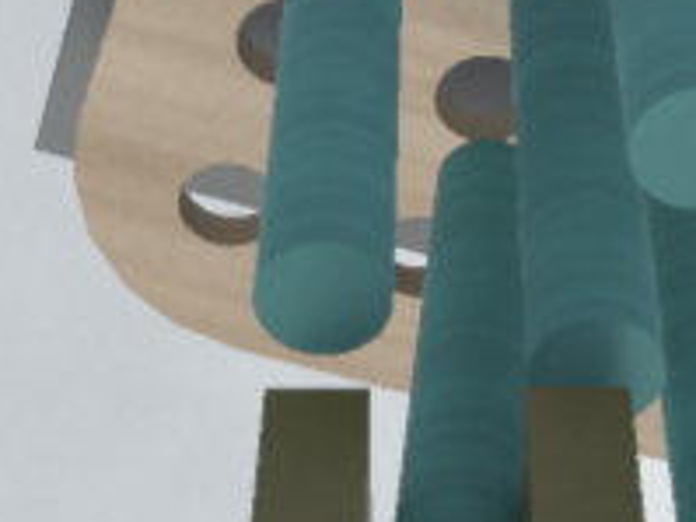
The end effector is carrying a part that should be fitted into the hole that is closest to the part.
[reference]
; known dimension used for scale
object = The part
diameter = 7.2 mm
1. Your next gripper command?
Swing the part's tail end 3 degrees right and 8 degrees to the far side, pivoting on its leading end. Then guide it straight in.
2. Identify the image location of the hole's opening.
(486, 99)
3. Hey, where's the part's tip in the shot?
(489, 185)
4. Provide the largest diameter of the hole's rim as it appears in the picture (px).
105 px
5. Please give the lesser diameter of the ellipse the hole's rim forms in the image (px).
87 px
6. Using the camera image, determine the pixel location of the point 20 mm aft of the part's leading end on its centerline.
(476, 352)
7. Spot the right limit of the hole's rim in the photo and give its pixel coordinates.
(539, 97)
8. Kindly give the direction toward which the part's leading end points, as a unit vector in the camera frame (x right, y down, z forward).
[0.06, -0.30, 0.95]
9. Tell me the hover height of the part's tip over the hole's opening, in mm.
10.1 mm
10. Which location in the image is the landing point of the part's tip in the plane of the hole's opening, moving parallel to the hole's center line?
(486, 98)
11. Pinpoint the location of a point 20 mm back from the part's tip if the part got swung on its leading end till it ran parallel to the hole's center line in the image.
(496, 391)
